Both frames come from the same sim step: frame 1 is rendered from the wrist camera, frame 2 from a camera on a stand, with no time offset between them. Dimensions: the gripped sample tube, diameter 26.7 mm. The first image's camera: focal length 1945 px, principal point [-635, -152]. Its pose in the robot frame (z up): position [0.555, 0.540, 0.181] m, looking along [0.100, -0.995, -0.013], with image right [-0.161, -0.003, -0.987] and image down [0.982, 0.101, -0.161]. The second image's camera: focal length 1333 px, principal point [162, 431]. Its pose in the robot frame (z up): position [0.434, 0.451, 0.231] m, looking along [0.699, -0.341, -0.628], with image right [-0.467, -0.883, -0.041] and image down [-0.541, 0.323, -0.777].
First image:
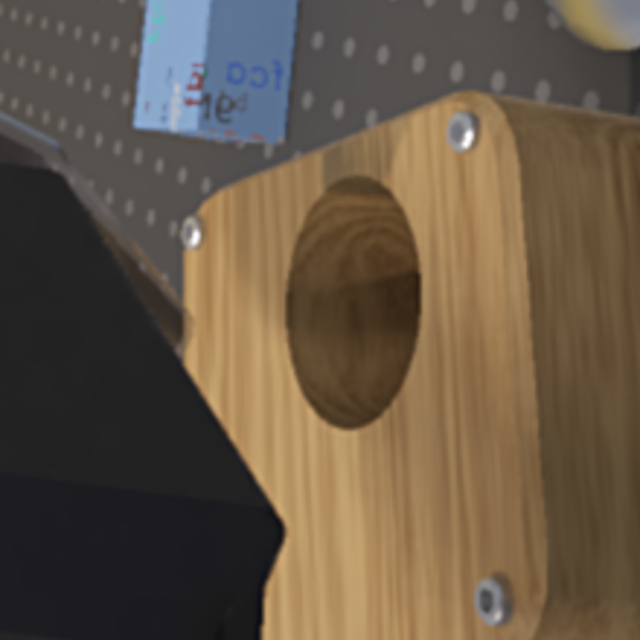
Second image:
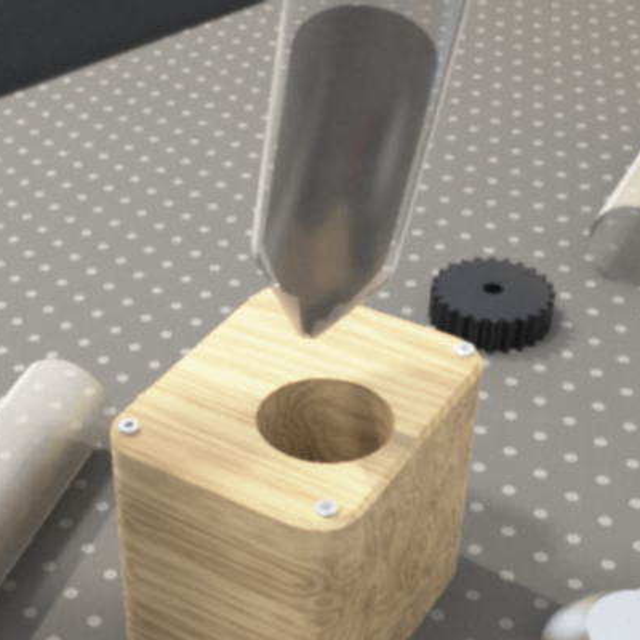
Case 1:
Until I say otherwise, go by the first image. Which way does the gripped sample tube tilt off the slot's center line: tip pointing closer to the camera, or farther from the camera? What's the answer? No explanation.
Farther

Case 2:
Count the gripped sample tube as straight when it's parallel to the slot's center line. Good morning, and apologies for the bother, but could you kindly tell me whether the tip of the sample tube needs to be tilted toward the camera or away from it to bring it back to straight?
Toward

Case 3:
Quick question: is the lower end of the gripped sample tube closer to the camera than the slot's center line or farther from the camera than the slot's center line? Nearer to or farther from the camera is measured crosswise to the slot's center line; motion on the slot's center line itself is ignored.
Farther

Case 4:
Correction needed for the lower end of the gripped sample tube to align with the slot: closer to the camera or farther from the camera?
Closer
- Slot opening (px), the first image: [349, 300]
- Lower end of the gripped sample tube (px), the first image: [173, 336]
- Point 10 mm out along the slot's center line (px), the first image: [261, 286]
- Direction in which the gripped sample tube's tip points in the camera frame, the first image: [0.88, 0.45, 0.13]
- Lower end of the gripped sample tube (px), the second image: [308, 325]
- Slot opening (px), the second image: [324, 419]
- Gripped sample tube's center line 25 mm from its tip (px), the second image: [325, 242]
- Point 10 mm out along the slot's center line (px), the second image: [326, 379]
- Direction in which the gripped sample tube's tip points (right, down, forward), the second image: [-0.03, 0.53, 0.85]
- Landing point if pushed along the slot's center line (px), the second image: [306, 399]
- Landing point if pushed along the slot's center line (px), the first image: [334, 362]

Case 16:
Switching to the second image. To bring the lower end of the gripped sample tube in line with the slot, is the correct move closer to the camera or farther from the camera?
Closer

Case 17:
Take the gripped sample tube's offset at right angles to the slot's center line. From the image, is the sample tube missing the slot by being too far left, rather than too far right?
Yes
